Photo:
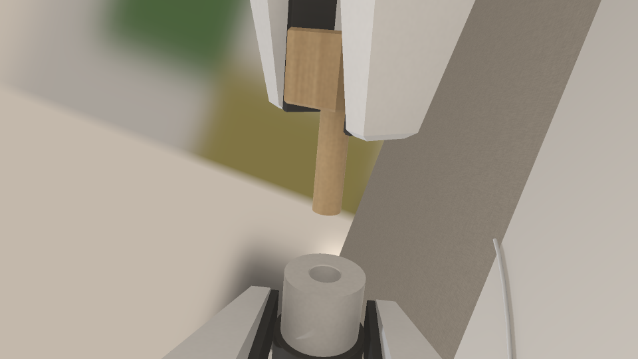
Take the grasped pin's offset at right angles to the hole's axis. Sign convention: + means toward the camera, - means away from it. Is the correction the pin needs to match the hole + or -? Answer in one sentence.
The correction is -.

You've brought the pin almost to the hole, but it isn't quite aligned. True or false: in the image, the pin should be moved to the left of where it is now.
False

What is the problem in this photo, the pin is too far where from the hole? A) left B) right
A

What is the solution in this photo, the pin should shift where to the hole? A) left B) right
B
